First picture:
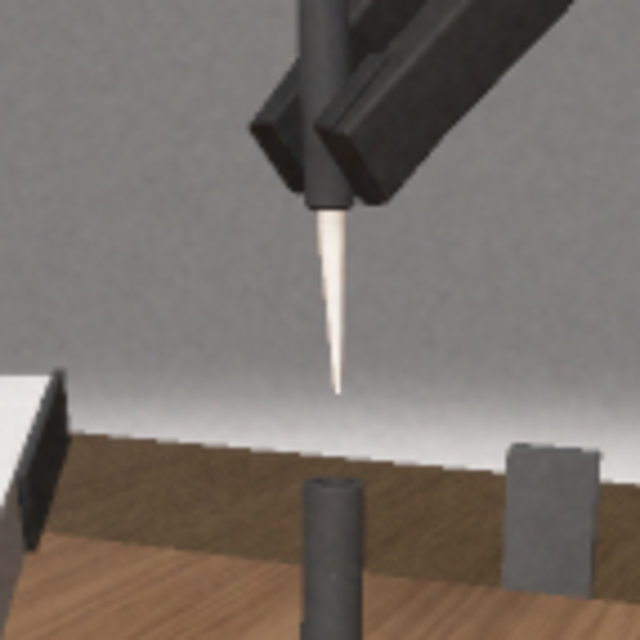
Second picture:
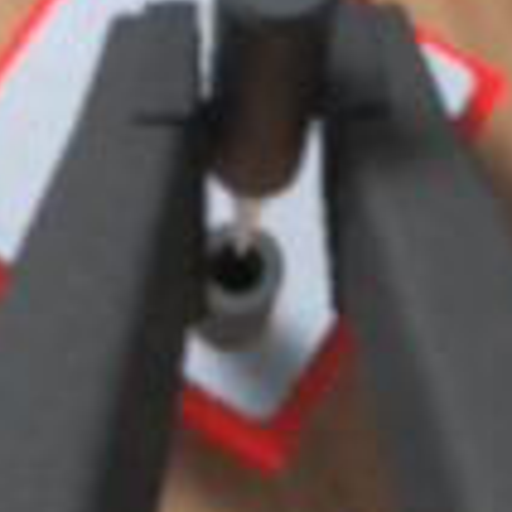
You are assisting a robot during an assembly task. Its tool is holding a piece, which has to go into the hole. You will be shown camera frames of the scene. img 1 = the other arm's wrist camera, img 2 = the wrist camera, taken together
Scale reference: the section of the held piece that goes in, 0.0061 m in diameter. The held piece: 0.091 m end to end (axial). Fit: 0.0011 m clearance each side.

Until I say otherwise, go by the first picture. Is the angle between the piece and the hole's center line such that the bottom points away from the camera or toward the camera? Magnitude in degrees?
Away, 3.0°

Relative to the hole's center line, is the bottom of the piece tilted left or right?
Right

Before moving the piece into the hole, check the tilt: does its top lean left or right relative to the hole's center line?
Left
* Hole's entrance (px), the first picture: (334, 481)
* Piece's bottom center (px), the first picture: (338, 394)
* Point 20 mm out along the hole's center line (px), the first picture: (335, 391)
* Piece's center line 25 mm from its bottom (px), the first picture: (333, 280)
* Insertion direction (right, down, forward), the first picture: [-0.02, 0.98, 0.18]
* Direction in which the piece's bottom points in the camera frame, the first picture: [0.04, 0.97, 0.23]
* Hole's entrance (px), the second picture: (237, 267)
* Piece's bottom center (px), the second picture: (241, 248)
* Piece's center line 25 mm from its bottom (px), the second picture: (249, 194)
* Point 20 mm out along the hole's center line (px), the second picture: (241, 242)
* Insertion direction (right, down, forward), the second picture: [-0.04, 0.39, 0.92]
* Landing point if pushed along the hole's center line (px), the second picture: (237, 272)
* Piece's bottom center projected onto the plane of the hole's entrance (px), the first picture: (336, 481)
